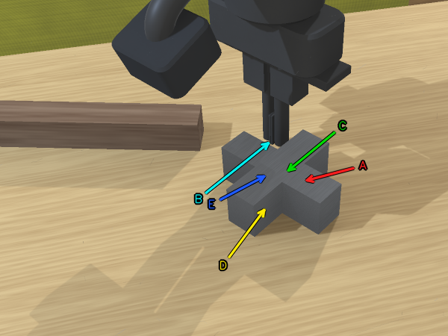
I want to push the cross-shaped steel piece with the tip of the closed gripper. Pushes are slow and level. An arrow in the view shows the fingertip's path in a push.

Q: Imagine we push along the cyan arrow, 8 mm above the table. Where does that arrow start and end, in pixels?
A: From [206, 192] to [268, 143]

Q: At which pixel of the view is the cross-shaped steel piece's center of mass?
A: [279, 180]

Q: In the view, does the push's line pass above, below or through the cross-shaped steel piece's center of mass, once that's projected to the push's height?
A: Above it

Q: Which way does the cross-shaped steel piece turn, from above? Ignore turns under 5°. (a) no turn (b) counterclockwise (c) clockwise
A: c
